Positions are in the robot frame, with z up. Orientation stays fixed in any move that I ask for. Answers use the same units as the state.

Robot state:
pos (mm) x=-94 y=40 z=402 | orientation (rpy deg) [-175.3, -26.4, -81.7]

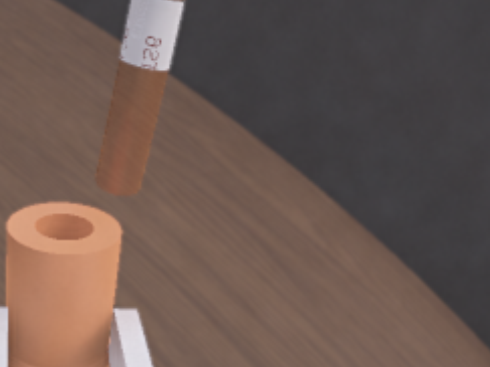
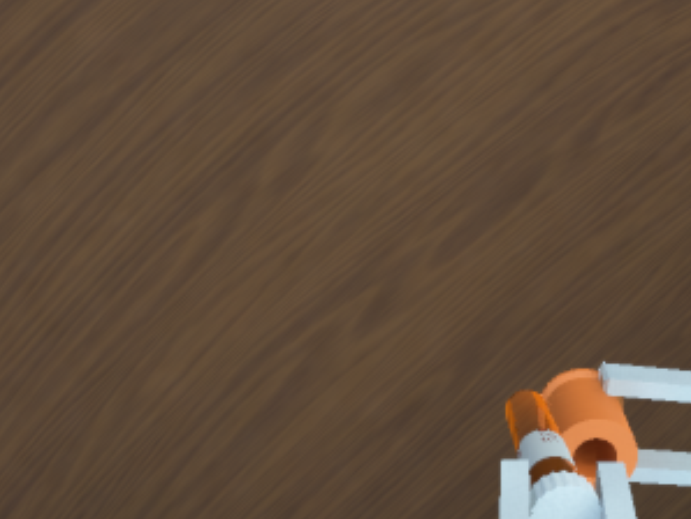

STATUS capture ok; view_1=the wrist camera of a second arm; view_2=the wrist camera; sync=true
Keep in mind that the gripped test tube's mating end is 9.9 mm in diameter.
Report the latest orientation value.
[-175.3, -26.4, -81.7]
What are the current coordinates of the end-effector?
x=-94 y=40 z=402
